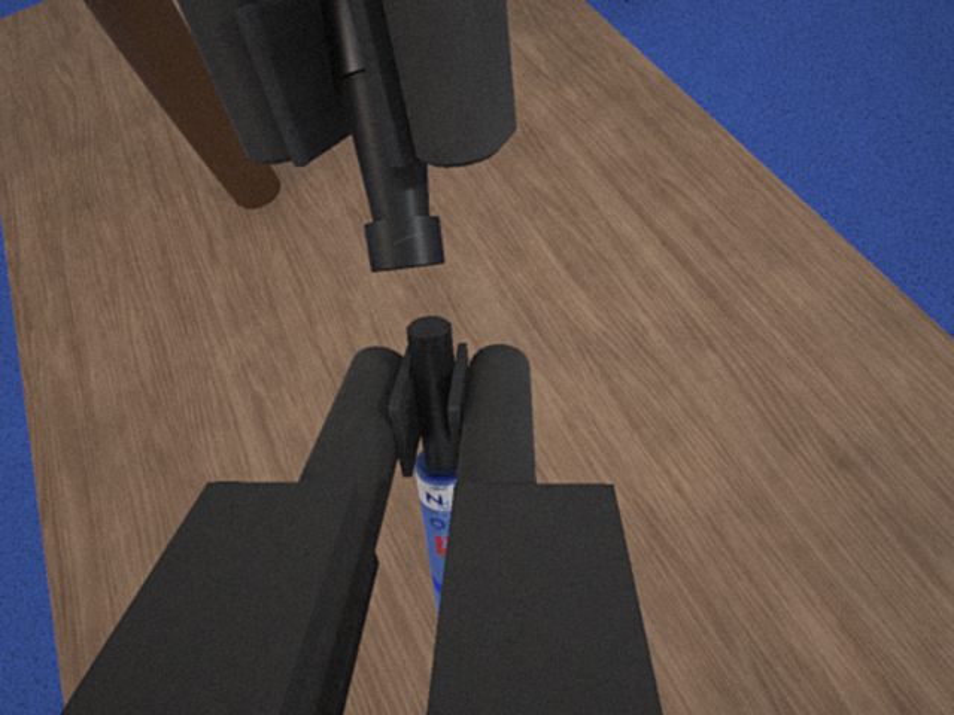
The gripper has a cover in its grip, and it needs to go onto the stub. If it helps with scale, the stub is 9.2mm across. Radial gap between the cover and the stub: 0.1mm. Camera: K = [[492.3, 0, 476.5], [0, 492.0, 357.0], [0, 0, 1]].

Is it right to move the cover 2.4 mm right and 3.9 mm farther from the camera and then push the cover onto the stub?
Not yet. Swing the cover's back end 19 degrees closer to the camera, pivoting on its leading end. Then make that move, and guide it straight on.
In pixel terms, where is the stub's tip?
(428, 323)
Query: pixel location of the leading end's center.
(408, 268)
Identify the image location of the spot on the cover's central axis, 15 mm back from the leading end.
(396, 181)
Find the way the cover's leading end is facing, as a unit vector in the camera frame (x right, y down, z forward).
[0.12, 0.98, 0.19]
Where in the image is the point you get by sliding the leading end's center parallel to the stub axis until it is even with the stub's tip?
(417, 333)
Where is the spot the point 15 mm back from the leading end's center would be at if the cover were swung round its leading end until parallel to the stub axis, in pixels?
(397, 180)
